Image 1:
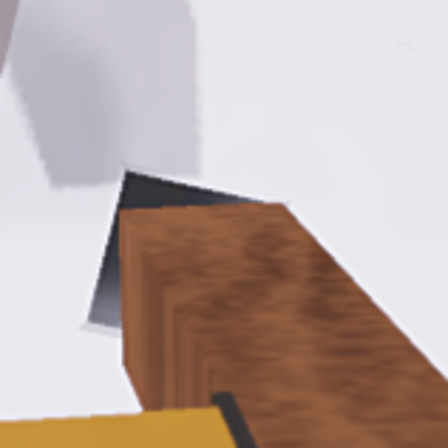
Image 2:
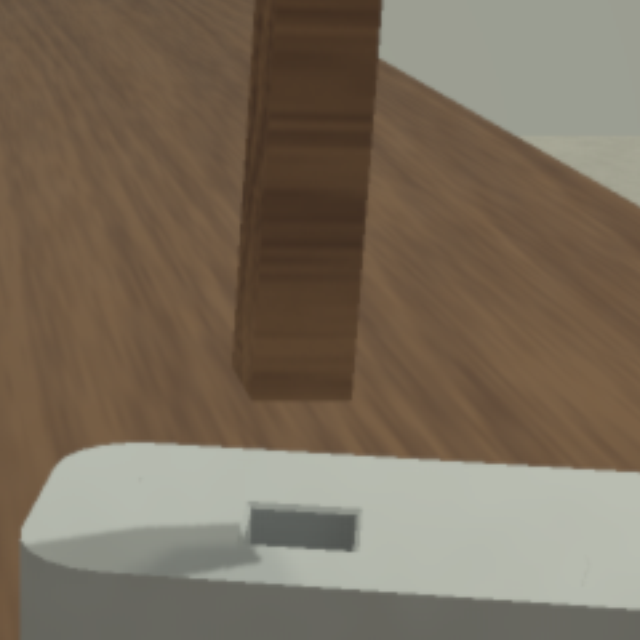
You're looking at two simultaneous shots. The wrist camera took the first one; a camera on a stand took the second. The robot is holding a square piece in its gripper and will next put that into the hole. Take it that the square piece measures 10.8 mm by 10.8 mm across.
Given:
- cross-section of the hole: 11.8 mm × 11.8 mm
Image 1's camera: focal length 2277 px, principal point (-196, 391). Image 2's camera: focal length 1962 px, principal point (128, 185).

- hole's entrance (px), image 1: (183, 264)
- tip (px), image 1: (200, 283)
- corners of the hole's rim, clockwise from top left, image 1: (126, 171), (281, 205), (239, 356), (86, 323)
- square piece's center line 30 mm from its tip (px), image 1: (280, 408)
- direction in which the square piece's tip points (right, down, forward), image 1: [0.02, -0.27, 0.96]
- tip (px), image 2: (290, 385)
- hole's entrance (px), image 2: (300, 525)
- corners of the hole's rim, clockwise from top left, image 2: (251, 503), (356, 510), (353, 549), (242, 542)
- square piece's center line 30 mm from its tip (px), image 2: (309, 109)
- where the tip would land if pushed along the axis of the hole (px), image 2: (285, 532)
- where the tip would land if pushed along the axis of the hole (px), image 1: (161, 239)

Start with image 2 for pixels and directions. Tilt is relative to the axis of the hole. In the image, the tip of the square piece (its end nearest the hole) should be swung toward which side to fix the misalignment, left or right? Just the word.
right

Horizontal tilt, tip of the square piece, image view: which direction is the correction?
Right

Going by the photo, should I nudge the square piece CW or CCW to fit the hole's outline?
Nudge it 16° CW.

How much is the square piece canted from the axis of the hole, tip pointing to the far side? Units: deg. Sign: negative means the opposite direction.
1

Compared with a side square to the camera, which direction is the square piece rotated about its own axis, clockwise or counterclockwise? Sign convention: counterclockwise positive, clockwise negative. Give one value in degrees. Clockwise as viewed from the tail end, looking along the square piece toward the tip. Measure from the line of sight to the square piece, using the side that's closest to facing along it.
14

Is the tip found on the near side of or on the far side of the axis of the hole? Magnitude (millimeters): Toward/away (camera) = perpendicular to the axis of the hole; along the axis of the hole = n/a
near side, 2.0 mm

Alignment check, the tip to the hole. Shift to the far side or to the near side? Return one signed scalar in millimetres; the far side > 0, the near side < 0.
2.0

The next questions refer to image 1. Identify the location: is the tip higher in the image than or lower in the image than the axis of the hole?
higher

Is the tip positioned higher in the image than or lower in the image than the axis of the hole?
higher
